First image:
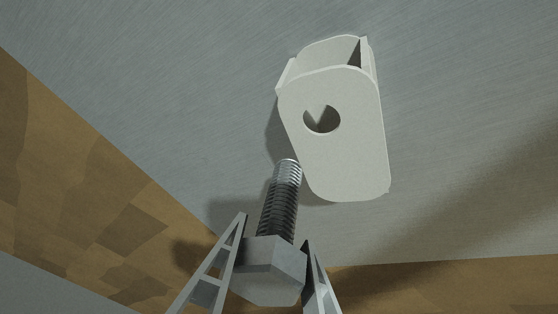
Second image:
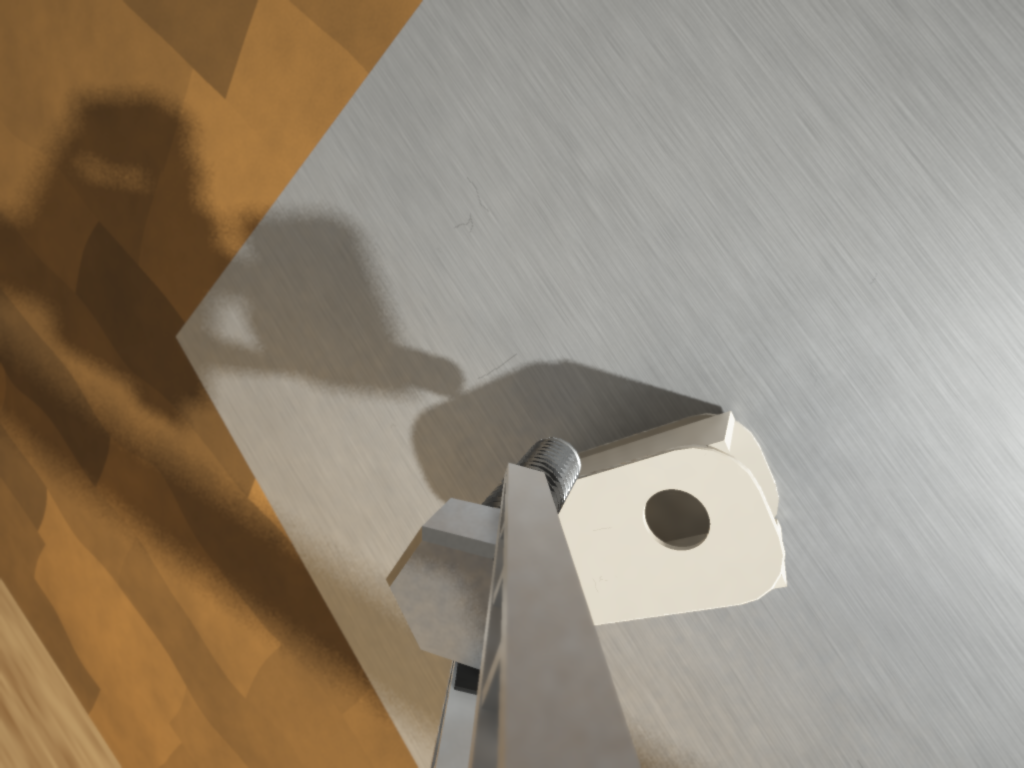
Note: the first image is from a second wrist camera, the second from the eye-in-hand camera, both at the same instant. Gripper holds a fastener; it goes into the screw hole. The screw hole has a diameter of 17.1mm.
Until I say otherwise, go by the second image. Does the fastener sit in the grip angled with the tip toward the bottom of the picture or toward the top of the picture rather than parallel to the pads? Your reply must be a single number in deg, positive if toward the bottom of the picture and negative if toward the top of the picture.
0
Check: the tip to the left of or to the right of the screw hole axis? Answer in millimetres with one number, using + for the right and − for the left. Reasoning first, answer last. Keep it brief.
Tip at [554, 462], screw hole at [675, 520]
Gap along the axis ≈ 1.0 mm
Pushed straight in, it lands at [555, 461]
Its miss has a component of 122.8 px to the left
Scale that way ≈ 3.6 px/mm
Offset = 122.8 / 3.6 = 34.1 mm
Final answer: -34.1
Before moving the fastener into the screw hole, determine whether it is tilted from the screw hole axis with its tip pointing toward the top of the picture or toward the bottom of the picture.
up
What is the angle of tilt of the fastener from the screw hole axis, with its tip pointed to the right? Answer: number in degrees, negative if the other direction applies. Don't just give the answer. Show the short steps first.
Tip at [554, 462]
50 mm back along its center line: [490, 555]
If it were straight, that would be at [465, 538]
The difference has a component of 24.9 px to the right
At about 4.53 px/mm, that's 24.9 / 4.53 = 5.5 mm
Its rear end leans asin(5.5 / 50) = 6° that way, so its tip points to the left
Final answer: -6
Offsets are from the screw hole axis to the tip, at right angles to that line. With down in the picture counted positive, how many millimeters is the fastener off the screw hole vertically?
-11.1 mm
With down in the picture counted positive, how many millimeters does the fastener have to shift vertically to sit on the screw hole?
11.1 mm
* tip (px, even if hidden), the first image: [288, 169]
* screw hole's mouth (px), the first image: [321, 120]
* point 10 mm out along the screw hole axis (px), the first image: [318, 133]
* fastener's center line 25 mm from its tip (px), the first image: [281, 202]
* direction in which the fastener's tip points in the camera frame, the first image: [0.16, -0.58, 0.80]
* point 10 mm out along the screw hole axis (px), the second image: [669, 536]
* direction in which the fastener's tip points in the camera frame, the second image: [0.33, -0.22, 0.92]
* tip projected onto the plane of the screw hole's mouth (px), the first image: [289, 168]
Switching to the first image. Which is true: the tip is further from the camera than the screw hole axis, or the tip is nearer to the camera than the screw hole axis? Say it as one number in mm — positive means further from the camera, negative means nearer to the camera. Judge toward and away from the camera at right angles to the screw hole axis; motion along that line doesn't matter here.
34.4
